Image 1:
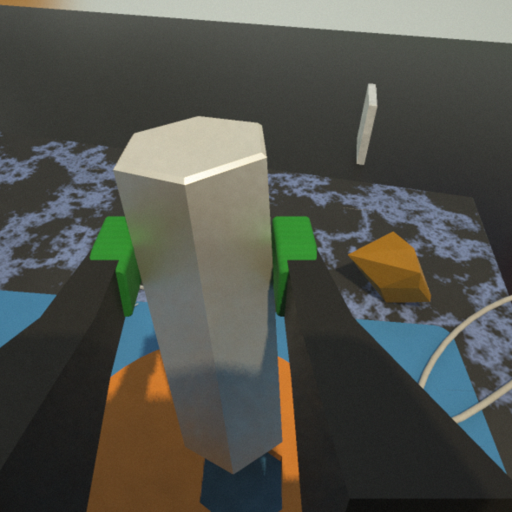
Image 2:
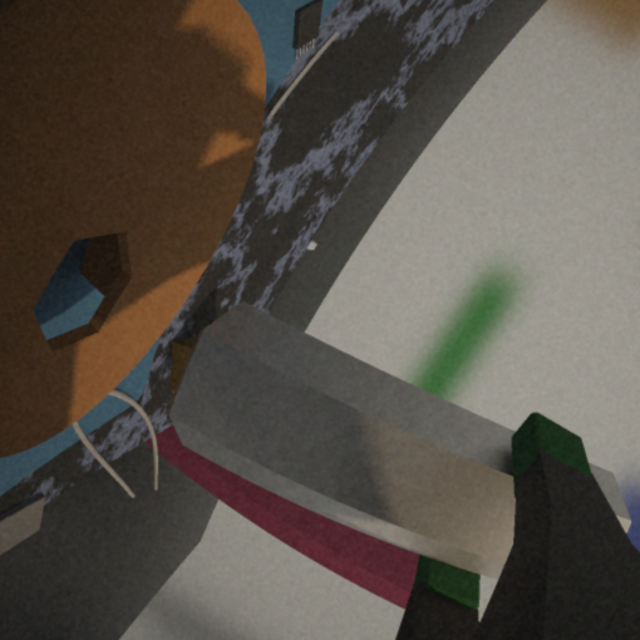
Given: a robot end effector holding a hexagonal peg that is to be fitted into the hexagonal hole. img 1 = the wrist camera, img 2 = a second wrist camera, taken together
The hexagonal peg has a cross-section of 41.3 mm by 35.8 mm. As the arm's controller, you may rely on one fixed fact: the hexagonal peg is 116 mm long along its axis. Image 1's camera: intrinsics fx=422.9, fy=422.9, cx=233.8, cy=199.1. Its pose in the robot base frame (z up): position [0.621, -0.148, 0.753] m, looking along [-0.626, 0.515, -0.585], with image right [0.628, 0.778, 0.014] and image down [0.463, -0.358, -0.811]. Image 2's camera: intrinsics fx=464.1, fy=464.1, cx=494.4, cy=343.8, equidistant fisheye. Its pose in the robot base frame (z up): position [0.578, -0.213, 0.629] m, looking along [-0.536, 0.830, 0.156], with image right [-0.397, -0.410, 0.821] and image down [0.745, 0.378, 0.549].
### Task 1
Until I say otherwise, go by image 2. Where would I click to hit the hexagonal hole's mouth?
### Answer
(86, 291)
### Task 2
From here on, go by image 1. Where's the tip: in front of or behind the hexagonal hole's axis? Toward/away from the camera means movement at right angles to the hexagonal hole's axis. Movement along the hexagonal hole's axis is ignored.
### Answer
Behind
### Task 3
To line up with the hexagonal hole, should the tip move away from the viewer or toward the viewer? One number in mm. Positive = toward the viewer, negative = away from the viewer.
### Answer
2
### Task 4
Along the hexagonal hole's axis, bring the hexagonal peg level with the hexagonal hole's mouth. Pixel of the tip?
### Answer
(232, 472)
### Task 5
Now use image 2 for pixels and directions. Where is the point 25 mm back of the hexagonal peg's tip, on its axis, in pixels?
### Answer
(289, 415)
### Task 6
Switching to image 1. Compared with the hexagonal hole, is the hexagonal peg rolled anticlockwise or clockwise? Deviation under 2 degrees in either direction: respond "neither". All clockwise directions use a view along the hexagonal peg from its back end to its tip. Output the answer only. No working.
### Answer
Anticlockwise
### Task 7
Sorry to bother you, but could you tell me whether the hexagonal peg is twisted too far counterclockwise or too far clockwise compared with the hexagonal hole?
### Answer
Counterclockwise
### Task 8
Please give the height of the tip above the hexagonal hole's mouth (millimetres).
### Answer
48
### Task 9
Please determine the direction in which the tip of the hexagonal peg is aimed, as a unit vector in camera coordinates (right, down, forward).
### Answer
[0.09, 0.86, 0.50]
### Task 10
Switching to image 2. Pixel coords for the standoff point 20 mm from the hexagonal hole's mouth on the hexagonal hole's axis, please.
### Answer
(128, 329)
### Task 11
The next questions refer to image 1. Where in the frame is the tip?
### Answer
(233, 419)
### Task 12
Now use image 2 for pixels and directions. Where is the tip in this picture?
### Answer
(207, 372)
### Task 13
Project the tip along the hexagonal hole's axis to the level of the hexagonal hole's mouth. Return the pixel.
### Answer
(94, 276)
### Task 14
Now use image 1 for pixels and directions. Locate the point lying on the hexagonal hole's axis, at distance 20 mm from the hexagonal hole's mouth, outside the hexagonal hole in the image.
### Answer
(243, 458)
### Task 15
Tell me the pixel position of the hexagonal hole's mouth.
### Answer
(242, 478)
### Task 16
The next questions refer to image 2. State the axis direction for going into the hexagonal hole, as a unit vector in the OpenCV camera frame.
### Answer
[-0.82, -0.55, -0.16]
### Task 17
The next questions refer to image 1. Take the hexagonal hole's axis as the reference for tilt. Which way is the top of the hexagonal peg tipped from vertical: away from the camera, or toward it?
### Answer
away
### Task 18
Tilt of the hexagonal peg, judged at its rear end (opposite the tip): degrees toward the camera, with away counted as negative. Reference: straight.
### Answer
-5.3°
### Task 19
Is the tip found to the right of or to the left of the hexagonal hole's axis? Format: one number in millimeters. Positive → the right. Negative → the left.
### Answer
-5
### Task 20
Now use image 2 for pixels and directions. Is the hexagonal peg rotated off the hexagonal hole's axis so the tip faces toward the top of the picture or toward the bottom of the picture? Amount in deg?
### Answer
8.1 degrees down
